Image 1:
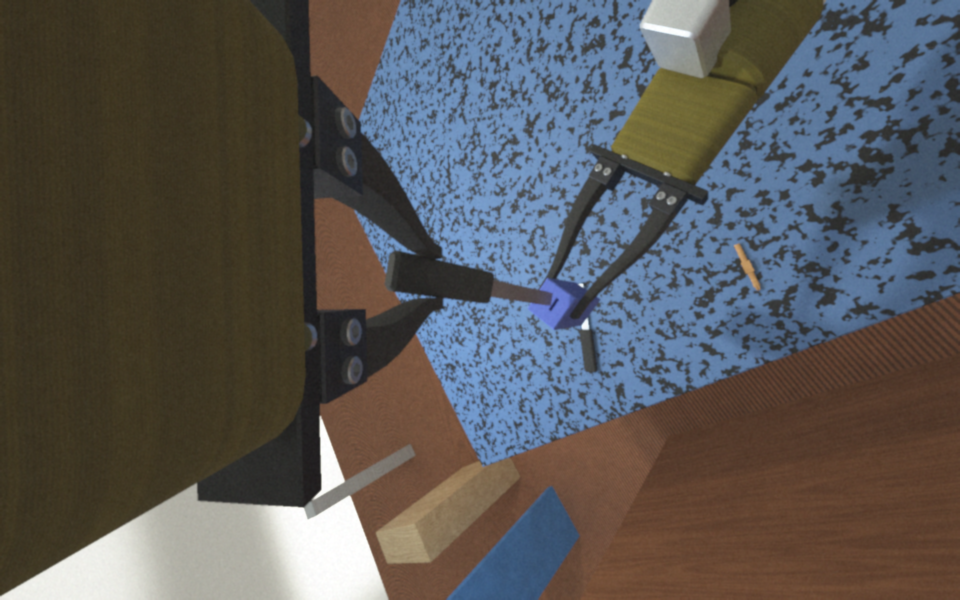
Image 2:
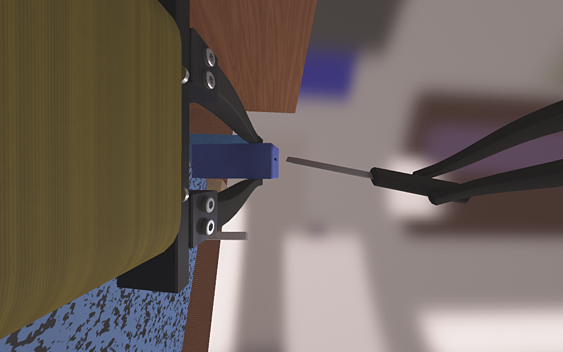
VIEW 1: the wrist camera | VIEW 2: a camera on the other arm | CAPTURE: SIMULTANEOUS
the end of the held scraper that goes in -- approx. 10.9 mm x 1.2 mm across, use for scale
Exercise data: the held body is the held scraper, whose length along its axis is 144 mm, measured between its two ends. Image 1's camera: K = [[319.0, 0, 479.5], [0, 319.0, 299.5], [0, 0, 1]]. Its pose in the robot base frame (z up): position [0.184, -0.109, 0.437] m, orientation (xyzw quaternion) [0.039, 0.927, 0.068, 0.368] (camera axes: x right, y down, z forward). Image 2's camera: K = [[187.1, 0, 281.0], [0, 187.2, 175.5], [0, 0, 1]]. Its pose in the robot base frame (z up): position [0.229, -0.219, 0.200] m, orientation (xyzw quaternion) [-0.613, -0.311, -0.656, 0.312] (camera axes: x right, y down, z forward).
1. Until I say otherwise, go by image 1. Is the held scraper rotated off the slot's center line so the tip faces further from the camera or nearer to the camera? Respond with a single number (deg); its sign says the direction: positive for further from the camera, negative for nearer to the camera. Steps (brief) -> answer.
Tip at (551, 299)
50 mm back along its center line: (511, 292)
If it were straight, that would be at (522, 298)
The difference has a component of 11.4 px further from the camera
At about 1.29 px/mm, that's 11.4 / 1.29 = 8.8 mm
Its tail end leans asin(8.8 / 50) = 10° that way, so its tip points nearer to the camera
=> -10
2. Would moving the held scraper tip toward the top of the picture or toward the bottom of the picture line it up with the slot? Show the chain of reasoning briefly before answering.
Tip at (551, 299), slot at (553, 304)
Gap along the axis ≈ 11.2 mm
Pushed straight in, it lands at (556, 299)
Its miss has a component of 5.0 px toward the top of the picture
Scale that way ≈ 1.2 px/mm
Offset = 5.0 / 1.2 = 4.2 mm
=> down
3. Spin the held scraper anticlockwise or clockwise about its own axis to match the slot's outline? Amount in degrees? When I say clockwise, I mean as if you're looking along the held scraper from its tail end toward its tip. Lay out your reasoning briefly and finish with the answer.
Across its tip, its midline runs from (550, 305) to (552, 293)
Matched to the slot, that would run from (548, 304) to (554, 294)
So it's rolled about 27° anticlockwise
=> 27° clockwise
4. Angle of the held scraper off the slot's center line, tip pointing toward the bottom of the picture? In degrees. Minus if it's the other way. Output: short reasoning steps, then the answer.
Tip at (551, 299)
50 mm back along its center line: (511, 292)
If it were straight, that would be at (522, 298)
The difference has a component of 6.3 px toward the top of the picture
At about 1.46 px/mm, that's 6.3 / 1.46 = 4.3 mm
Its tail end leans asin(4.3 / 50) = 5° that way, so its tip points toward the bottom of the picture
=> 5
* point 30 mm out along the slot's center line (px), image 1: (538, 304)
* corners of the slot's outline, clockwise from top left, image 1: (556, 297), (559, 299), (551, 311), (548, 309)
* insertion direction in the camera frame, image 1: [0.58, 0.01, 0.82]
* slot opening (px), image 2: (275, 158)
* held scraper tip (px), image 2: (286, 158)
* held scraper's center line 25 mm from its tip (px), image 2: (314, 164)
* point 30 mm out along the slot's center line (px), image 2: (308, 158)
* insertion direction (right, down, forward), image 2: [-0.99, -0.01, 0.16]
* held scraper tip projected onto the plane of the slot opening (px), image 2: (274, 158)
